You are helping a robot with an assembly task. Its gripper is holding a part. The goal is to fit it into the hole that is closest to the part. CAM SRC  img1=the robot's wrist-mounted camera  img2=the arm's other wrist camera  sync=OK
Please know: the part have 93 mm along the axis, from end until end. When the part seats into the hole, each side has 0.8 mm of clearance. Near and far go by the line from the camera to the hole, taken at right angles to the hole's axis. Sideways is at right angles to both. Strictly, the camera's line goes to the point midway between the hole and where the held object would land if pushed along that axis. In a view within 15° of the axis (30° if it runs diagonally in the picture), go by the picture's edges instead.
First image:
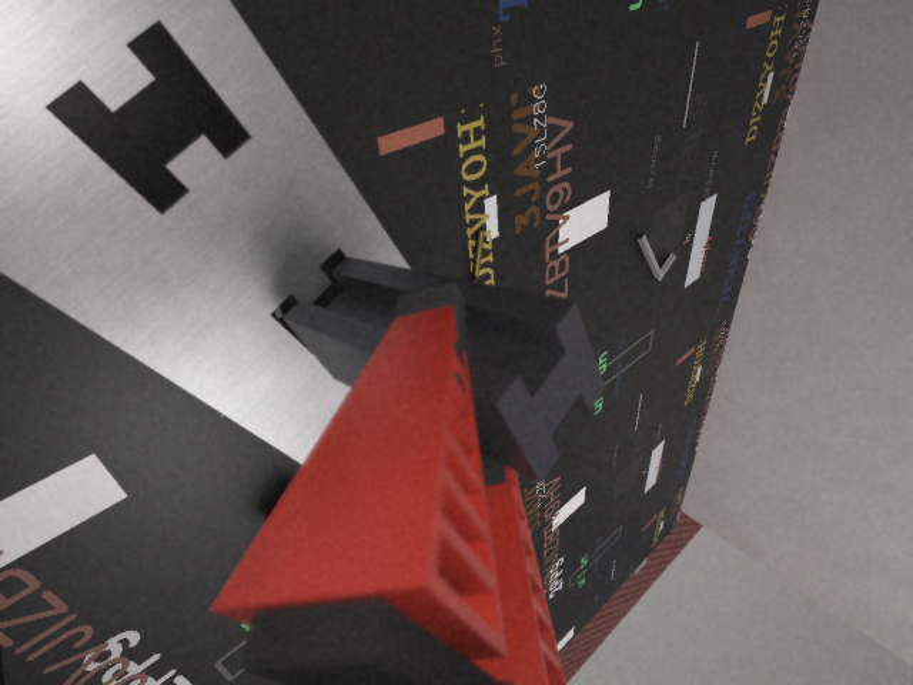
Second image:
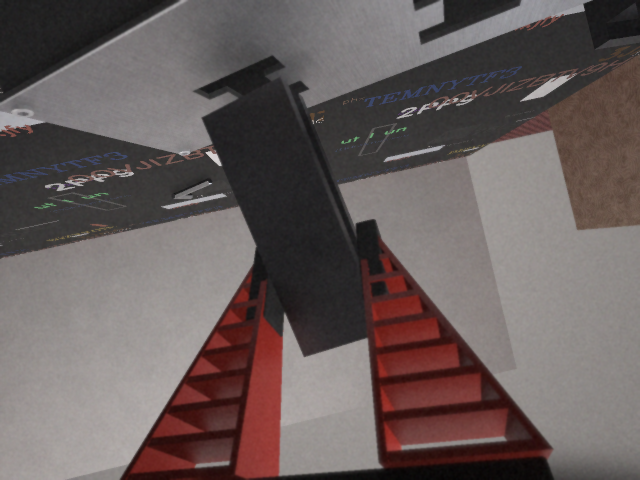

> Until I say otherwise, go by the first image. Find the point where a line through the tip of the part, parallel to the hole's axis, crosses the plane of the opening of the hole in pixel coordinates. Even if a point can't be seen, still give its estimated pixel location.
(331, 312)
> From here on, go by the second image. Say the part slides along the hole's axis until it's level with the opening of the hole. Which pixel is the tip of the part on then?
(252, 90)
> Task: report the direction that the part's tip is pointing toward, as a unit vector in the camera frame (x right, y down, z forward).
[-0.38, -0.92, -0.09]
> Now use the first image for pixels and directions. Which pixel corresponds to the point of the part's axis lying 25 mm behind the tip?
(382, 333)
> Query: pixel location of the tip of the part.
(340, 318)
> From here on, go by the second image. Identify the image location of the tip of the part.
(256, 106)
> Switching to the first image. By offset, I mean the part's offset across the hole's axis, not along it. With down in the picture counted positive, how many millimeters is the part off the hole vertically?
1 mm
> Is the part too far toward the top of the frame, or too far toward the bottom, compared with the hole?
Too far toward the bottom
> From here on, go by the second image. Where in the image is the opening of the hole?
(255, 90)
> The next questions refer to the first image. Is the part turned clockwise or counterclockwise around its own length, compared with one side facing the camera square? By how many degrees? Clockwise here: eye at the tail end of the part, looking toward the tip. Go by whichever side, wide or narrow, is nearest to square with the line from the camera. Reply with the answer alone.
Clockwise, 29°
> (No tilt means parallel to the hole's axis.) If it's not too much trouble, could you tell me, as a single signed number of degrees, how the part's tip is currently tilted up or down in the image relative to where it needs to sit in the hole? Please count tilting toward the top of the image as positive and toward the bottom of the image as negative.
-10°
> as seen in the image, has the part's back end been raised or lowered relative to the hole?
it's been raised.
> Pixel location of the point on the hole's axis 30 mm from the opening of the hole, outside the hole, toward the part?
(377, 343)
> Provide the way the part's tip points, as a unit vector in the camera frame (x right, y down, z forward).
[-0.69, -0.22, 0.69]
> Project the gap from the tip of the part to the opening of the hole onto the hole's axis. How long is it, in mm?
6 mm
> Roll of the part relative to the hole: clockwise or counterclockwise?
Clockwise
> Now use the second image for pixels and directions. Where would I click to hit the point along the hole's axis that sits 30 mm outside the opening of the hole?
(272, 166)
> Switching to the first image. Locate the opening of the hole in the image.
(332, 309)
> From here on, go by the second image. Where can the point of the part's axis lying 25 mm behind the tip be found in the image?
(281, 168)
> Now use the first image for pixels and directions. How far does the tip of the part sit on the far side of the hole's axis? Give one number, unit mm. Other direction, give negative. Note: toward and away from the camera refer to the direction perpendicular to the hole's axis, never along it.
+1
